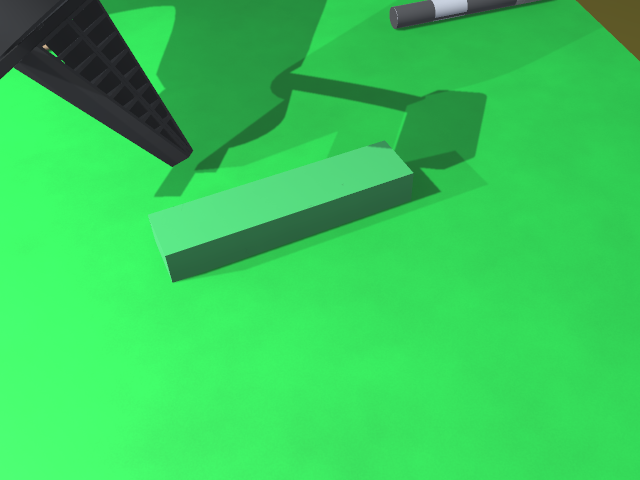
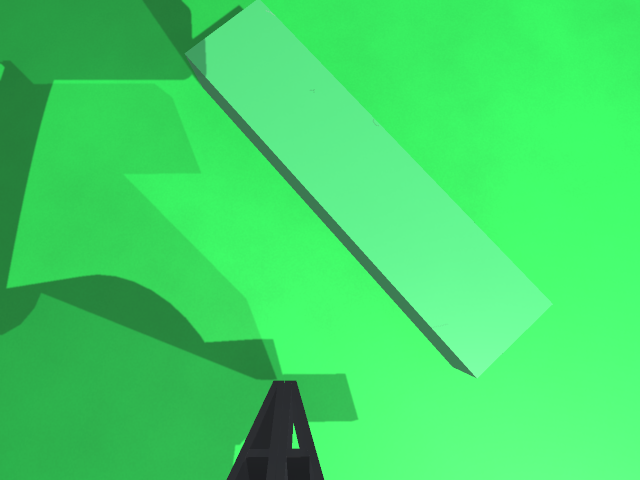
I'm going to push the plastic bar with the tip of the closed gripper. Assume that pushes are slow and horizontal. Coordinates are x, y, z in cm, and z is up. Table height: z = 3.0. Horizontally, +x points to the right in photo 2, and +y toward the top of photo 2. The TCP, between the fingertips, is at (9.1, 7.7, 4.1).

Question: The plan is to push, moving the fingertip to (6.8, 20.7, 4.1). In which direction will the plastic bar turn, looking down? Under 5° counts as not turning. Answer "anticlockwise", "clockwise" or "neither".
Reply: clockwise
